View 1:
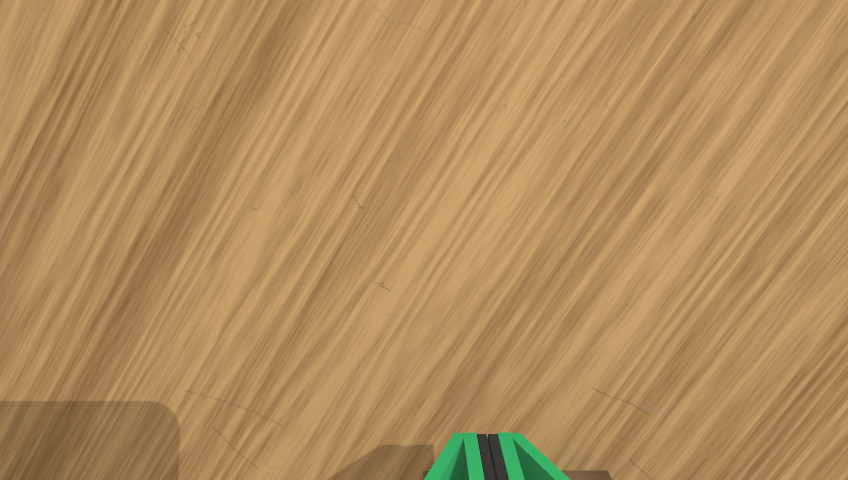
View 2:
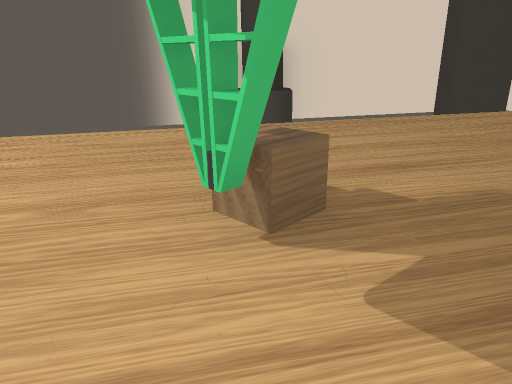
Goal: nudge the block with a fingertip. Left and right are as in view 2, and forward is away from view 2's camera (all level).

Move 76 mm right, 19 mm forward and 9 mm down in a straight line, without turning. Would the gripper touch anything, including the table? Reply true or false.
true
